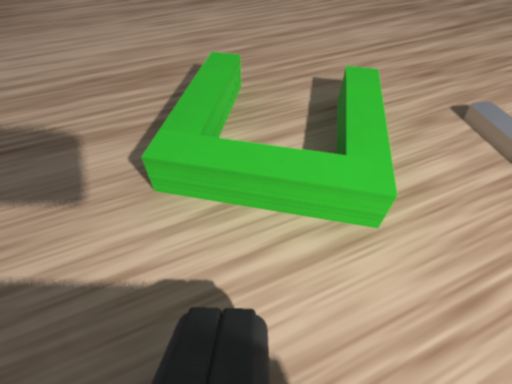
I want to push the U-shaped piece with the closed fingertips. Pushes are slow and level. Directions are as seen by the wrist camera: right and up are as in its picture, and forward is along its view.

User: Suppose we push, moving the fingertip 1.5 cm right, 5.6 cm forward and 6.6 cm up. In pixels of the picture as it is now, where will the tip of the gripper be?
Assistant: (264, 151)

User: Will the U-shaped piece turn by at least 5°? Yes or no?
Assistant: No

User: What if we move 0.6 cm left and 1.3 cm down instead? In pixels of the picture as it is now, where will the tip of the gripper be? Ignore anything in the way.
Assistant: (204, 372)
